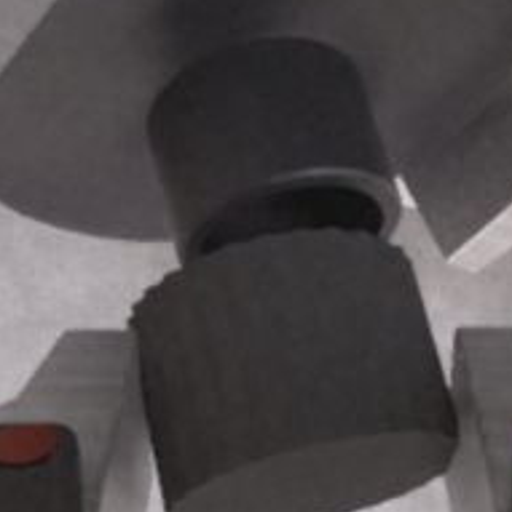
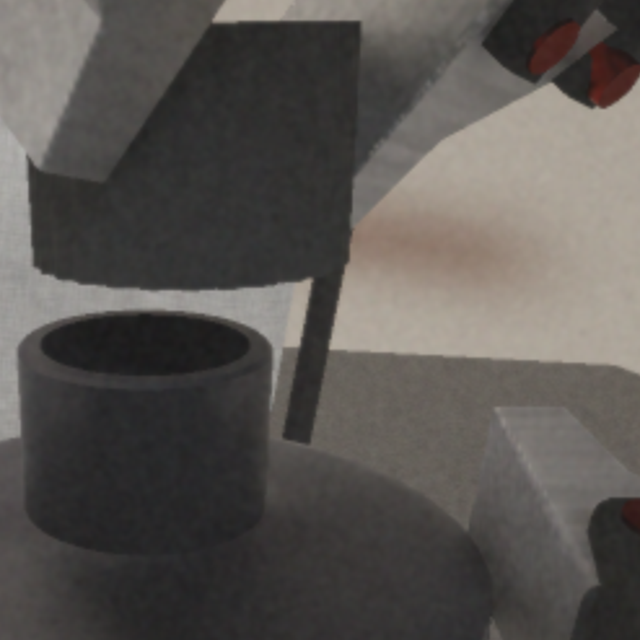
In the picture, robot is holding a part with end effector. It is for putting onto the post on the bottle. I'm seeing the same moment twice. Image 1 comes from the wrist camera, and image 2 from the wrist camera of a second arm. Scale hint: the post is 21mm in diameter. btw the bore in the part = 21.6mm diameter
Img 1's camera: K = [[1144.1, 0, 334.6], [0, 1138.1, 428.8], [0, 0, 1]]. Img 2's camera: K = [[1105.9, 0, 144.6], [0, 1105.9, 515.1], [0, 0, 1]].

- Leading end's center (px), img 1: (271, 302)
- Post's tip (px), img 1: (292, 240)
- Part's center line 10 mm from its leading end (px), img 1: (297, 408)
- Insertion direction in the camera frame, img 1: [-0.26, -0.91, 0.33]
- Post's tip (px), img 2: (145, 342)
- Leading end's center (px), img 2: (189, 258)
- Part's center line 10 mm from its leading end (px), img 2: (189, 126)
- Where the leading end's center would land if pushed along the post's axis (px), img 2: (188, 337)
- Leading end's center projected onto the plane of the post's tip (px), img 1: (254, 239)
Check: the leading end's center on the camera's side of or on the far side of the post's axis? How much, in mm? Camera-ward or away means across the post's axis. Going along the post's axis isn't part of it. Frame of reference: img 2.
1.5 mm to the far side
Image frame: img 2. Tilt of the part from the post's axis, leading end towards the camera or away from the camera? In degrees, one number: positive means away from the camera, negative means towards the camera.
-2
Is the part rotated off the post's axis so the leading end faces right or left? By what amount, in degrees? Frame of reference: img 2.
1° right
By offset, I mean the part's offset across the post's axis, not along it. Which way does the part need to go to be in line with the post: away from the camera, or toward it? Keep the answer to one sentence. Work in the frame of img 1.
It needs to go away from the camera.
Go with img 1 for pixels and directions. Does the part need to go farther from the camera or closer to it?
Farther from the camera, by 2.1 mm.
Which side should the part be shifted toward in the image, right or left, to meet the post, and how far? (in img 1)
Right, 3.3 mm
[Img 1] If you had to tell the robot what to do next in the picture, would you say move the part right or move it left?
I'd say move it right.
